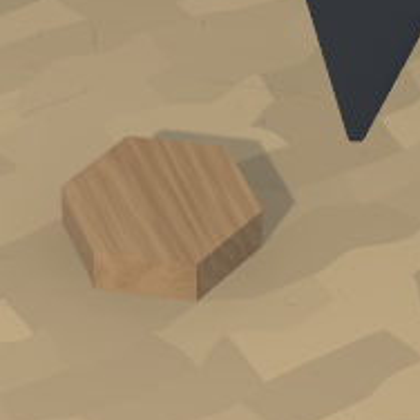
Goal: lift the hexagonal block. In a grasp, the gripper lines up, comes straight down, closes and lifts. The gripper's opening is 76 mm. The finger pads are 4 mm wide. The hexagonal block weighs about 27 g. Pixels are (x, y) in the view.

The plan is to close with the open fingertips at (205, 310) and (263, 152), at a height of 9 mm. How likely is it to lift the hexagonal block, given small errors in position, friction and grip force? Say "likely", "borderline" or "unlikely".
unlikely
